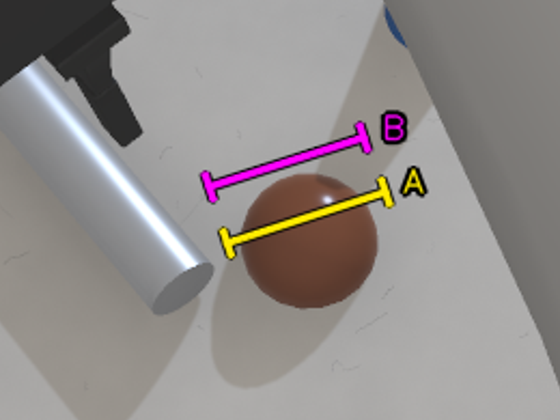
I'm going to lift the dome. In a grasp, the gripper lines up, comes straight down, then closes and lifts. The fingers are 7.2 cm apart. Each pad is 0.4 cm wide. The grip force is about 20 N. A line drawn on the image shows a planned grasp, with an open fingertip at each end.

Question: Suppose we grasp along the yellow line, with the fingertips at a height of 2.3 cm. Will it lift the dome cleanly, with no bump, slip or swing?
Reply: No
